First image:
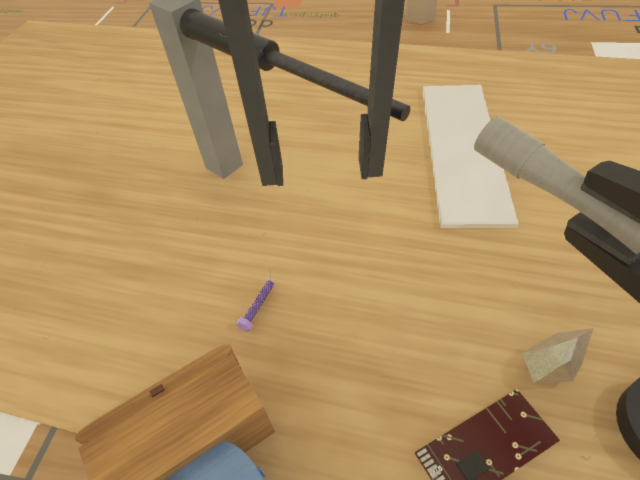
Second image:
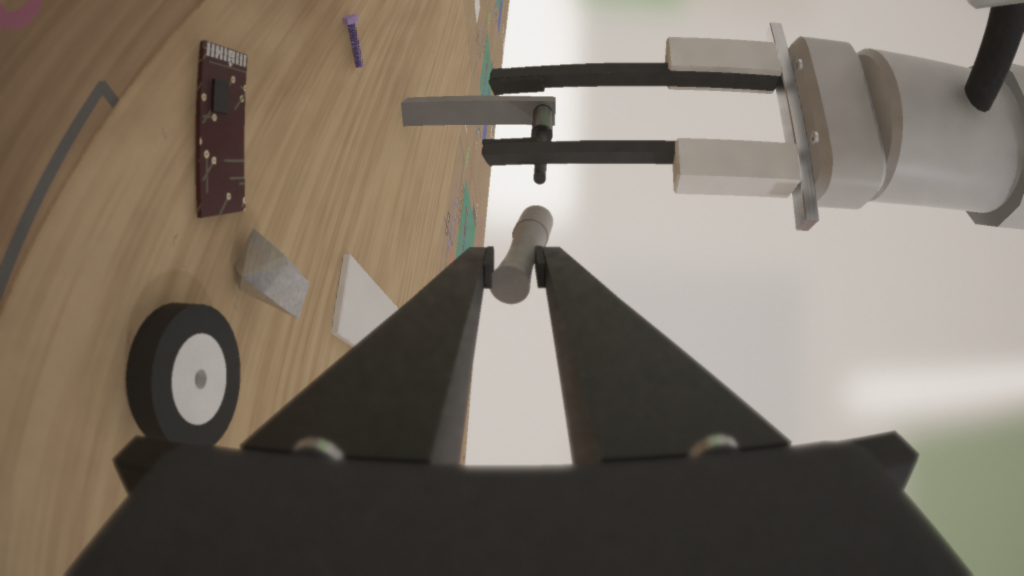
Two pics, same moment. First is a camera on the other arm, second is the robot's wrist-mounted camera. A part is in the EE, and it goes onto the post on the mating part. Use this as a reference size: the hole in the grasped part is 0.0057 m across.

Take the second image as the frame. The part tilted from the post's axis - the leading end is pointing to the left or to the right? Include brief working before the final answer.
Leading end at [536, 220]
50 mm back along its center line: [511, 281]
If it were straight, that would be at [531, 301]
The difference has a component of 21.9 px to the left
At about 3.76 px/mm, that's 21.9 / 3.76 = 5.8 mm
Its tail end leans asin(5.8 / 50) = 7° that way, so its leading end points to the right
=> right
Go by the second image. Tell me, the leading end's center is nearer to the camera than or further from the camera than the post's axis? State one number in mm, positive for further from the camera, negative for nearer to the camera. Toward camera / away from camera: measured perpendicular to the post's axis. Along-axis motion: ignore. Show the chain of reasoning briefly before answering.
The second image: leading end at [536, 220], post at [539, 178]
The first image: leading end at [486, 133], post at [405, 113]
Let g be the gap along the axis, d the offset away from the second image's camera, and s the offset to the right in the second image
s ≈ -0.3 mm
In the second image it looks 14.9 mm out along the axis: 0.36 g + 0.93 d = 14.9
In the first image it looks 24.9 mm out along the axis: 0.9 g + 0.33 d - 0.27 s = 24.9
Solving: g = 25.3 mm, d = 6.2 mm
=> +6.2
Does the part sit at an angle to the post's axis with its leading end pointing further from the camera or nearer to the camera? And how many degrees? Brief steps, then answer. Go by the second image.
If it were straight, the part would be seen about 26° from end-on
It's seen about 20° from end-on
Its tail end leans 26 - 20 = 6° nearer to the camera, so its leading end points further from the camera
=> further, 6°
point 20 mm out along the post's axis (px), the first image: [460, 136]
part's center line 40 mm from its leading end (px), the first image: [607, 209]
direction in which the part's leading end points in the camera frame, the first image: [-0.67, -0.61, 0.42]
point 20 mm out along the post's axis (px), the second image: [538, 198]
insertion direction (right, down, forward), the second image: [0.07, -0.55, 0.83]
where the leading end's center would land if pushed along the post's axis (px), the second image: [538, 193]
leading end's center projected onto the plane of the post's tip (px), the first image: [416, 105]
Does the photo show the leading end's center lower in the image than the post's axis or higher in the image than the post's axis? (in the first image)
higher
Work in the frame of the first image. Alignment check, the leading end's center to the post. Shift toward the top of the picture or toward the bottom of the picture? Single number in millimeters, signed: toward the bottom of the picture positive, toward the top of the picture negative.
+3.7
